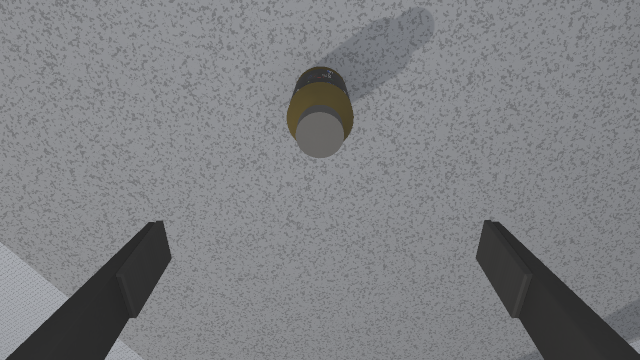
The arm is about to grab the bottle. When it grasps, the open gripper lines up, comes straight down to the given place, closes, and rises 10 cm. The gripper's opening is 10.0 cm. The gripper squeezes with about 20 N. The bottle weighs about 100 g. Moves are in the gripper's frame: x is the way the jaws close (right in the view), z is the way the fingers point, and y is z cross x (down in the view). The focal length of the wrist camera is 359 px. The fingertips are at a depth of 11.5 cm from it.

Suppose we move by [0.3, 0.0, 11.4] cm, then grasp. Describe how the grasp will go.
It's held firmly, and lifts cleanly.

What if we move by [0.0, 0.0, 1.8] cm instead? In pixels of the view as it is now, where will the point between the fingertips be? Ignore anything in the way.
[323, 210]

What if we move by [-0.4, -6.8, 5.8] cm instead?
[312, 3]

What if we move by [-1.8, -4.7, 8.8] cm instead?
[285, 52]

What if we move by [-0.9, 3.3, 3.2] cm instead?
[302, 259]
